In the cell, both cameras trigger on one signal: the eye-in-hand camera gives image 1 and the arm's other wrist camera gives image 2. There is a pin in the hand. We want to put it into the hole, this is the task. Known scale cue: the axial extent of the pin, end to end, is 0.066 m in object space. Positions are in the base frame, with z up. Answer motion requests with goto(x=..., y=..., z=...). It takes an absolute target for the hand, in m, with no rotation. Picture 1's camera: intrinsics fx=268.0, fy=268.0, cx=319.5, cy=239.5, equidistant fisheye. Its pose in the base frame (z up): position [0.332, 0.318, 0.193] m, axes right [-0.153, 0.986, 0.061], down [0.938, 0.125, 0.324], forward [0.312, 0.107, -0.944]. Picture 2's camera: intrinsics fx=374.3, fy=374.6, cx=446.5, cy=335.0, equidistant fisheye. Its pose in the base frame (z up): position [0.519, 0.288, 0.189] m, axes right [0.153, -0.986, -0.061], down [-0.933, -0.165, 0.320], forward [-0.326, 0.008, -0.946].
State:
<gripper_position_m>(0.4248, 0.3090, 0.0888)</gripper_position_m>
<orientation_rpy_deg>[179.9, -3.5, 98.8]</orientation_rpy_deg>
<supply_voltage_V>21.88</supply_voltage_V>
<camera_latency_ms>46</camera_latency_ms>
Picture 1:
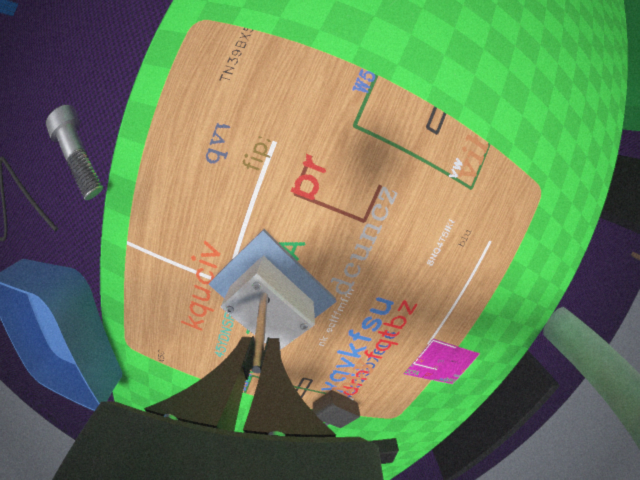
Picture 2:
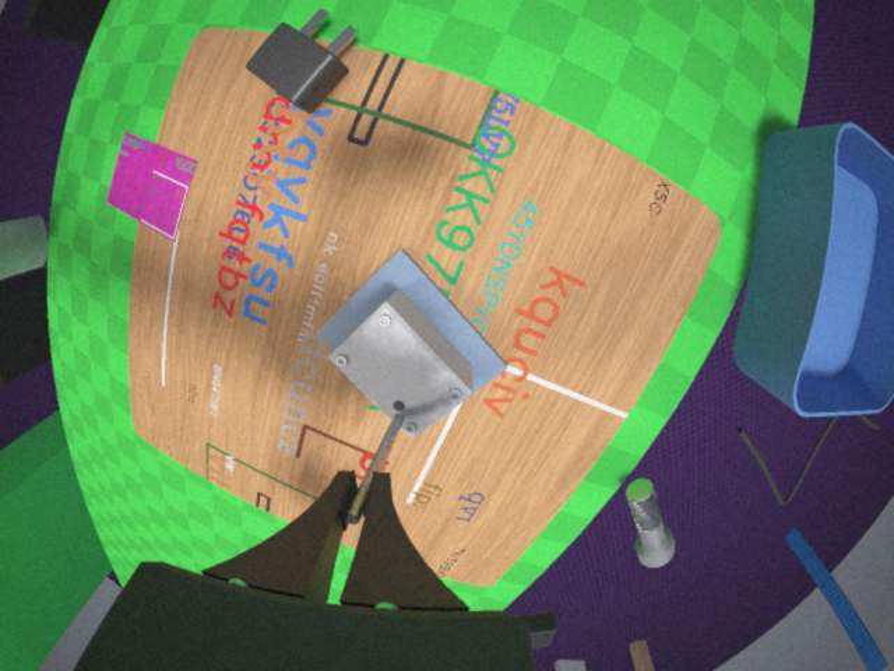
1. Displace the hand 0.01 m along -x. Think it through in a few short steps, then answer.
Now at (0.4248, 0.3090, 0.0888)
Move by (-0.0100, 0.0000, 0.0000)
x: 0.4248 - 0.0100 = 0.4148
y: 0.3090 + 0.0000 = 0.3090
z: 0.0888 + 0.0000 = 0.0888
Answer: goto(x=0.4148, y=0.3090, z=0.0888)
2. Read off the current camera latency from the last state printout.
46 ms
